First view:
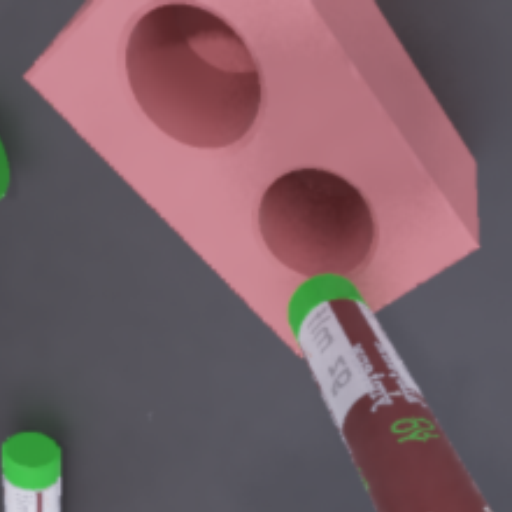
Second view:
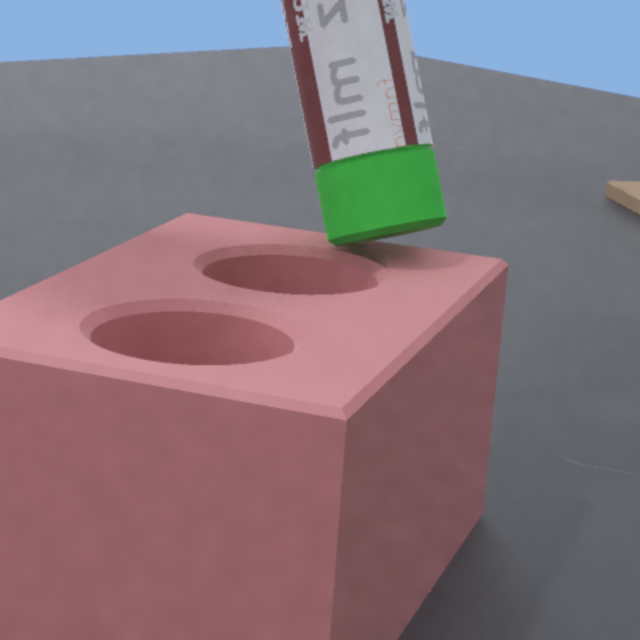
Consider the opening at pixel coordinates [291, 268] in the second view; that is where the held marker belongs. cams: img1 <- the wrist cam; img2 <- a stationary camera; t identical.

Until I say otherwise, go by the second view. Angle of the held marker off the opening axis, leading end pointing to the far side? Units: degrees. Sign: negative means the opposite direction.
-15.9
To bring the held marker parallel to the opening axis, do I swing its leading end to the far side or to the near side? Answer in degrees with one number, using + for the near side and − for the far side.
-15.9
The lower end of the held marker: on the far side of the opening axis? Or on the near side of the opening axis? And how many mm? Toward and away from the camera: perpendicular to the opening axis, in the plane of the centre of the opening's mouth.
11 mm to the far side
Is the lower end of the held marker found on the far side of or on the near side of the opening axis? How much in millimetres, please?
11 mm to the far side
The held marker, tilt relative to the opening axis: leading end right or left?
right
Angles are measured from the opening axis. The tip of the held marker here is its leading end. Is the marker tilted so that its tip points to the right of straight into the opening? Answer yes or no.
yes
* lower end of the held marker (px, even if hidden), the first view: [323, 308]
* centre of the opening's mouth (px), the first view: [315, 229]
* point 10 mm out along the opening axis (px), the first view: [310, 255]
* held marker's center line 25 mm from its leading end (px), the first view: [356, 368]
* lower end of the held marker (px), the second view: [388, 235]
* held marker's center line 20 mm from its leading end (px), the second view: [362, 100]
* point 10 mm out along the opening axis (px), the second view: [295, 198]
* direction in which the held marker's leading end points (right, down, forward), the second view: [0.19, 0.98, 0.00]
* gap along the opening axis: 3 mm
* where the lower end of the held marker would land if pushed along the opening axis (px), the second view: [386, 256]
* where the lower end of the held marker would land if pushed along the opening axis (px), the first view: [325, 300]
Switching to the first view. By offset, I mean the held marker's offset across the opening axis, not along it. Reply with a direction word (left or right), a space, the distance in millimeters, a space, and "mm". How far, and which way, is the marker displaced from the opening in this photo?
right 5 mm
